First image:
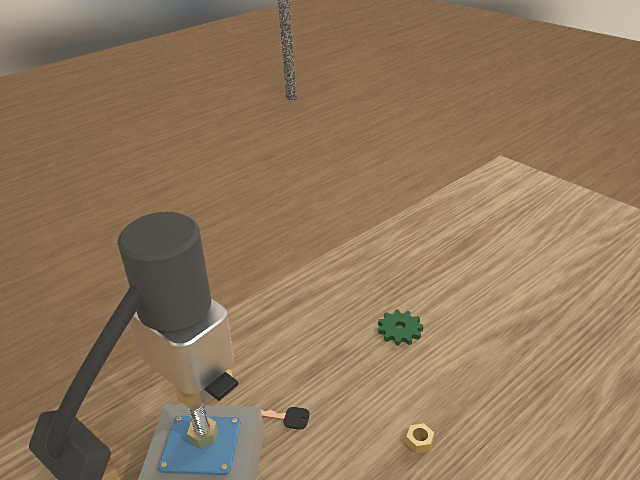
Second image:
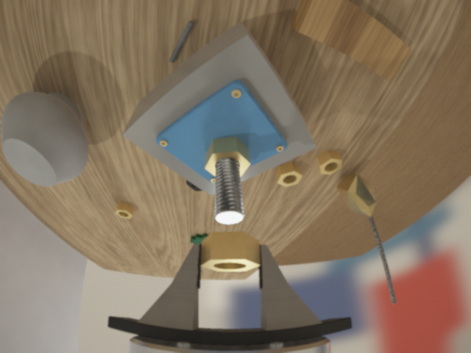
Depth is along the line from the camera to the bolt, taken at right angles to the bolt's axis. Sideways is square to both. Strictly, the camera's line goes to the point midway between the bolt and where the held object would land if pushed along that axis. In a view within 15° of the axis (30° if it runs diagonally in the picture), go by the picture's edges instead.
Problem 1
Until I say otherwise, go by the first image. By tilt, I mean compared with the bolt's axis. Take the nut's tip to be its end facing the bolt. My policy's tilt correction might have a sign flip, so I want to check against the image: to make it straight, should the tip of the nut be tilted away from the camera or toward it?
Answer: The tip should be tilted toward the camera.
